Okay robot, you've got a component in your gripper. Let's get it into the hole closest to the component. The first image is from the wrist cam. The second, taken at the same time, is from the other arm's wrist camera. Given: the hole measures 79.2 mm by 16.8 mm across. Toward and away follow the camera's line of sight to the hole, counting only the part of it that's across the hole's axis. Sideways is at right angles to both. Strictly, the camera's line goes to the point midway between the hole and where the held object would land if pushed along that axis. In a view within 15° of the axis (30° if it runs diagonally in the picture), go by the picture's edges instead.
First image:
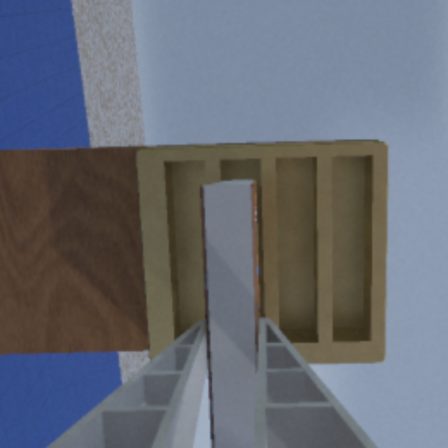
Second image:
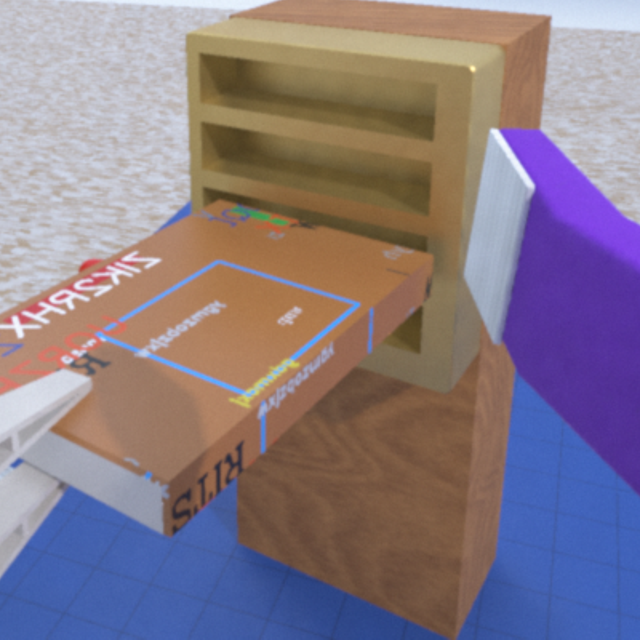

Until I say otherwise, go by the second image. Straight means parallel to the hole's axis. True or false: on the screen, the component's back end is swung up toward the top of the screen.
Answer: True
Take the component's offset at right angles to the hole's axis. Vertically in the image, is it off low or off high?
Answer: Low
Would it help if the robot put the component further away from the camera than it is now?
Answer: Yes
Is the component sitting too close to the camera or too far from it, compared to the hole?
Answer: Too close
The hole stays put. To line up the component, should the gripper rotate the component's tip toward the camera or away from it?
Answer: Rotate the tip 2° away from the camera.
